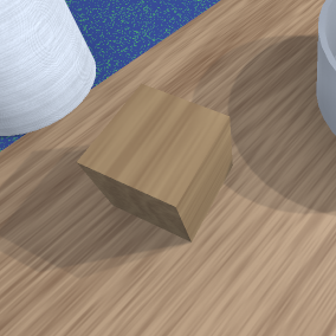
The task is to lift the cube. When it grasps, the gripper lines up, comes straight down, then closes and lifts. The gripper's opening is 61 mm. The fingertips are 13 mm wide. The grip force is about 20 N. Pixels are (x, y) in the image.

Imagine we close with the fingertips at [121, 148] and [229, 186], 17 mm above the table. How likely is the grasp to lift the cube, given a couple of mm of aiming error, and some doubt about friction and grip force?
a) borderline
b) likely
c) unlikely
b
